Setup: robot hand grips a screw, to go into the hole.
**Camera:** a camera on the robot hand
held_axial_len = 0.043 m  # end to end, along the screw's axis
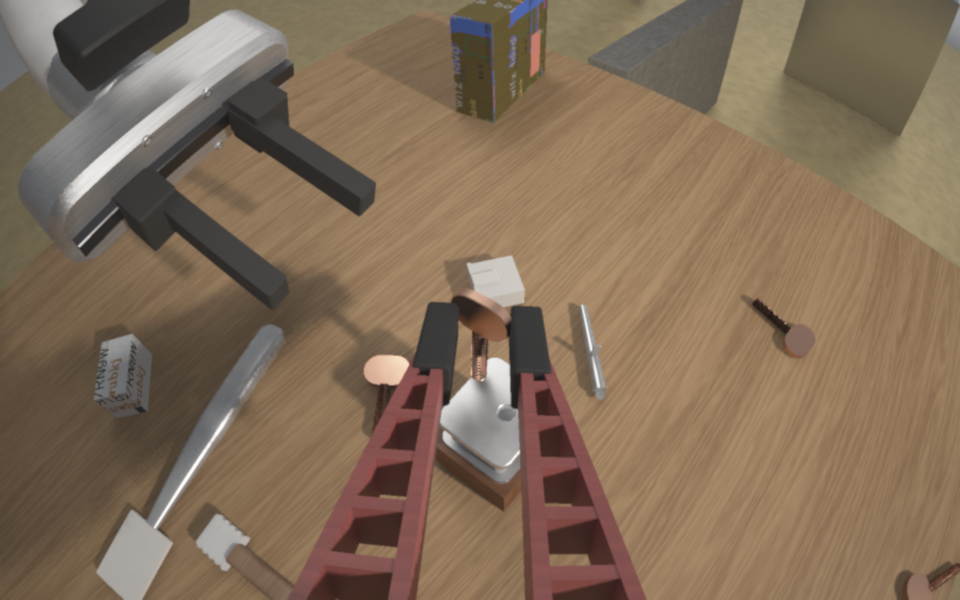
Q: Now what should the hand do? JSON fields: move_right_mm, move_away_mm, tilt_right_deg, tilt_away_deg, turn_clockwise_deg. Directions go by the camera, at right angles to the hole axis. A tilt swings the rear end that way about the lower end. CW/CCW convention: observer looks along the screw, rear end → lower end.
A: {"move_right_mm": 9.7, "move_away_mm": -15.7, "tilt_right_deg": -3, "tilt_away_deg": -6, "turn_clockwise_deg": 0}
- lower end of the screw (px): (478, 375)
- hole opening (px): (506, 412)
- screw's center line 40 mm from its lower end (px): (481, 304)
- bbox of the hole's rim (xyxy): [497, 404, 515, 420]
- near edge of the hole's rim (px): (506, 420)
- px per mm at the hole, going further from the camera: 2.5
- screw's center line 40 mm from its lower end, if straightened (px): (474, 315)
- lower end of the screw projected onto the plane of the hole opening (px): (478, 375)
